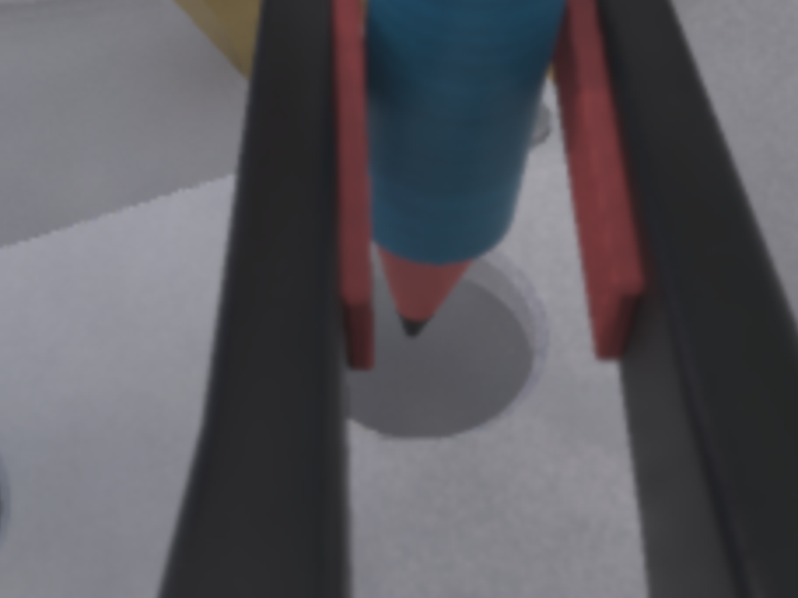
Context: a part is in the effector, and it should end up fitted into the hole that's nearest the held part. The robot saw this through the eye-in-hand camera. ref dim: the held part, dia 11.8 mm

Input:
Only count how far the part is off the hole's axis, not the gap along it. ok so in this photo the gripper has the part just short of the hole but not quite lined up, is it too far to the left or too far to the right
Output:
too far to the left
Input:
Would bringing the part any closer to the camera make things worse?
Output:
Yes
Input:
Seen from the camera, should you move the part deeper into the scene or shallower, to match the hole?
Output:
Deeper
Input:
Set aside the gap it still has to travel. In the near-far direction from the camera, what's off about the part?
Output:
It's too near the camera.
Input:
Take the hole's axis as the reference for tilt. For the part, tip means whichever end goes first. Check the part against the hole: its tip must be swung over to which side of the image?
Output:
Right
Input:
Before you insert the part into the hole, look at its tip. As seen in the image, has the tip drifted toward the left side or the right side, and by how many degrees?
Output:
The left side, 5 degrees
